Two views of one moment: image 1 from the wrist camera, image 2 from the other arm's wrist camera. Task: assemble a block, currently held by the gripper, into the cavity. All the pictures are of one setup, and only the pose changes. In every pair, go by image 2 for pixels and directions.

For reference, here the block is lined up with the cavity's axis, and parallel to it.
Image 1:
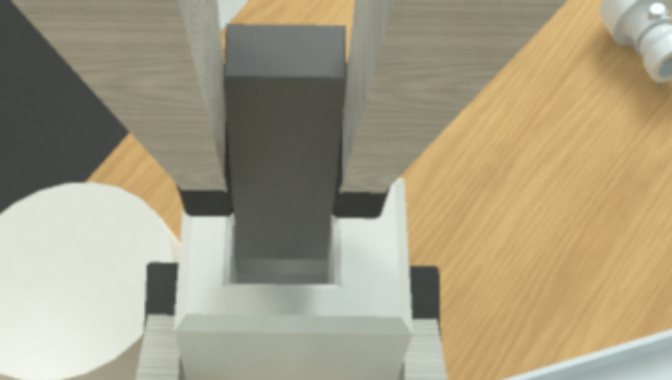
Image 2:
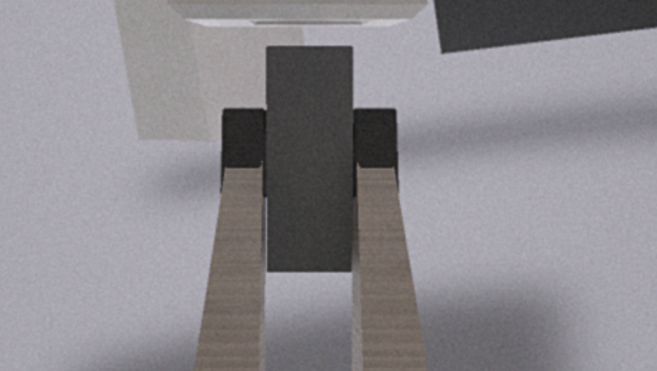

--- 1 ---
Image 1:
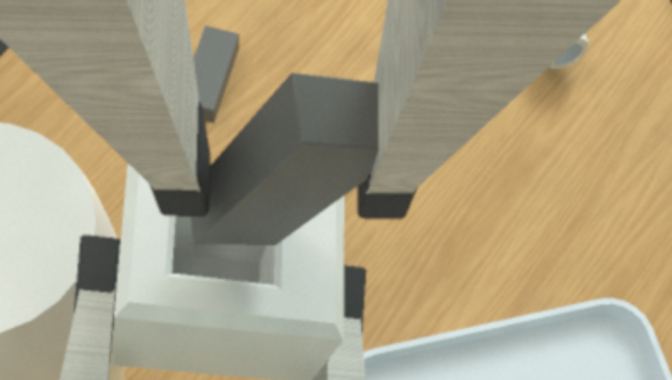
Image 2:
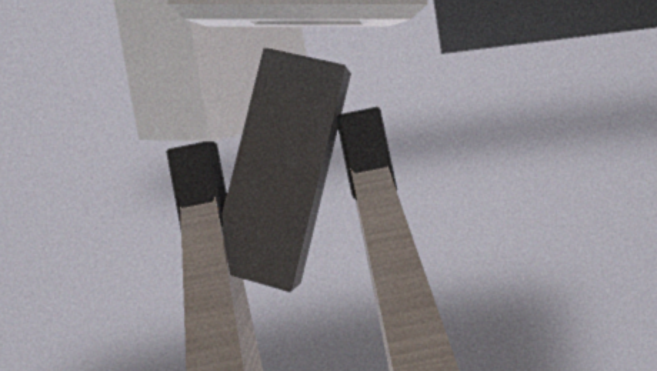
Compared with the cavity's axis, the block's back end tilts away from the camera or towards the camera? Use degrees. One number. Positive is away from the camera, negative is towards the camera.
-8

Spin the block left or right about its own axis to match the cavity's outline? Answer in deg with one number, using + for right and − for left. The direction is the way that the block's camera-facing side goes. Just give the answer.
12

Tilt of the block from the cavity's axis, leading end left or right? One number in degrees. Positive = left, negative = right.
-14
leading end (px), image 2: [308, 59]
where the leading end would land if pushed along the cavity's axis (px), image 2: [308, 23]
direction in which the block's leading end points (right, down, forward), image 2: [0.24, -0.97, 0.05]
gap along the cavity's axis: 7.1 mm

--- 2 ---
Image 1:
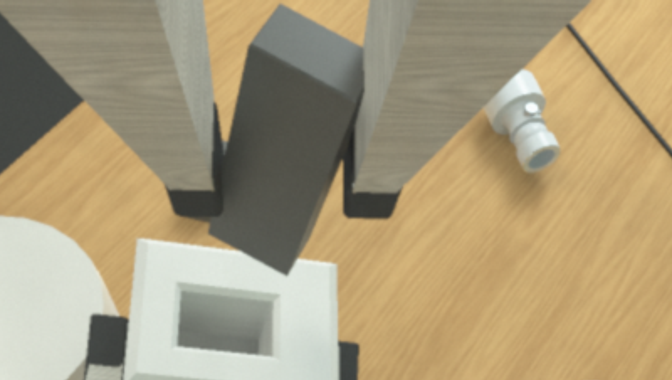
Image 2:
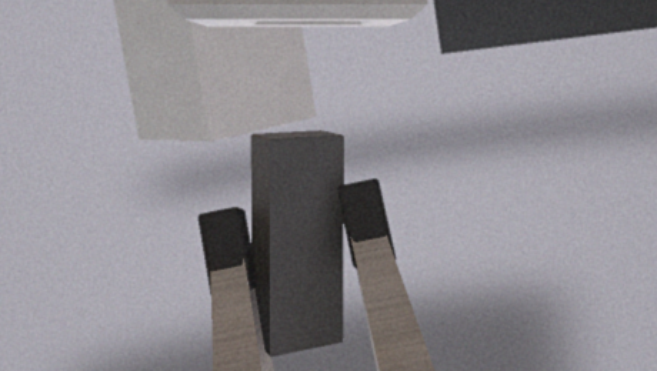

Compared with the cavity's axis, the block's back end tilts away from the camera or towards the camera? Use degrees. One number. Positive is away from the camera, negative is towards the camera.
0

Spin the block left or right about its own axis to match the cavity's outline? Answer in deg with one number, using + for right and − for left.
-25

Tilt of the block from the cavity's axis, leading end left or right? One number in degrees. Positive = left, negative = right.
0
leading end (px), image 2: [297, 134]
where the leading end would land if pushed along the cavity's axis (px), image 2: [297, 24]
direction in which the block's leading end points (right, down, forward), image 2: [0.00, -1.00, -0.08]
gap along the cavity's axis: 22.2 mm
